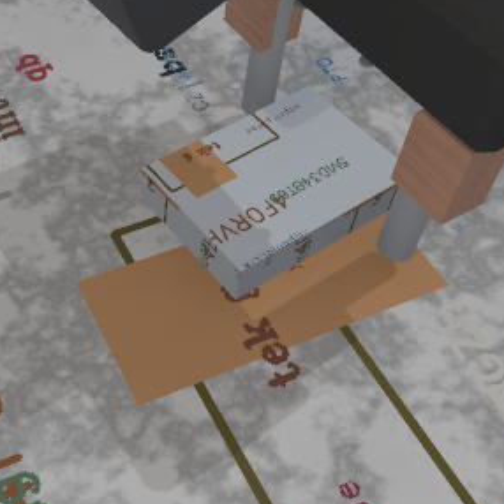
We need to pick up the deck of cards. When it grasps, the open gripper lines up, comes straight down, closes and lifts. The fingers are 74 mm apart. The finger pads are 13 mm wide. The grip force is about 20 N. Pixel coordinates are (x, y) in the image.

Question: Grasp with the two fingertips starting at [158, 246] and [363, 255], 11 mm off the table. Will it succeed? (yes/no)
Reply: no
